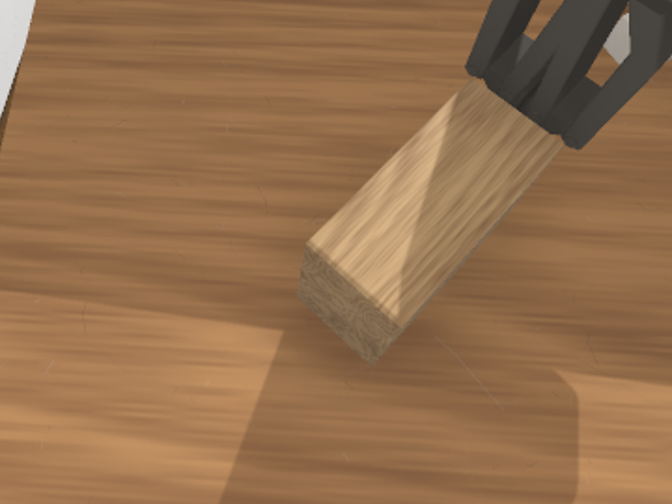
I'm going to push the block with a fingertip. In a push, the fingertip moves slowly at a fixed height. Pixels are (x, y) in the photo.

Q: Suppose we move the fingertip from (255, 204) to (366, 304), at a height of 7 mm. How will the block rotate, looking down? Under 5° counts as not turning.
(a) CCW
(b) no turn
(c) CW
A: a
